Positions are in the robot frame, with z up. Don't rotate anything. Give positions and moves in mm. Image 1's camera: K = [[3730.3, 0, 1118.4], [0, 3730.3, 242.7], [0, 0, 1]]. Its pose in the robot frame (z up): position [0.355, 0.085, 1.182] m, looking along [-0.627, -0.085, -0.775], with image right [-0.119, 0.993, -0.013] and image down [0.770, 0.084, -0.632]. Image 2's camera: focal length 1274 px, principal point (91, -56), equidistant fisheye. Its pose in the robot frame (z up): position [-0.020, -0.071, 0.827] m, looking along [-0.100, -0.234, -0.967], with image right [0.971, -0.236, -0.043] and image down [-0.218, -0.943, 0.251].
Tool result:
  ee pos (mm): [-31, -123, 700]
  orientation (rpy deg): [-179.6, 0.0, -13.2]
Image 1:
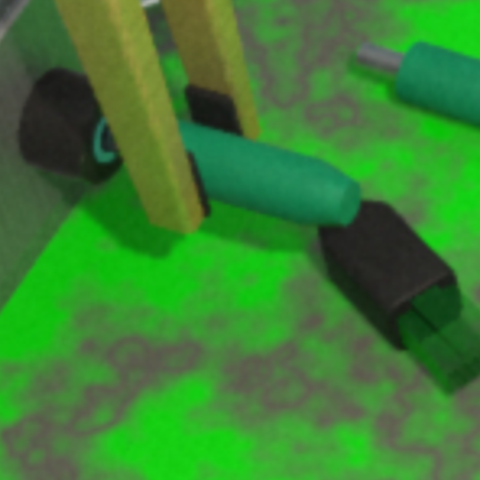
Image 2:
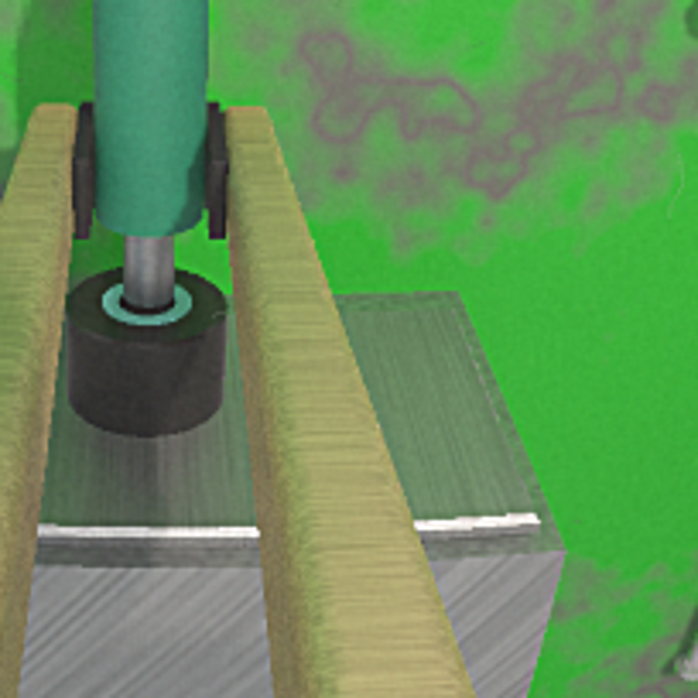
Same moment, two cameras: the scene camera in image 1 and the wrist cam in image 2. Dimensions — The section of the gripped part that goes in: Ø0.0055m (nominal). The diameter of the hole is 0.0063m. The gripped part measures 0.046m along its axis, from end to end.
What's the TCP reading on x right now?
-31 mm
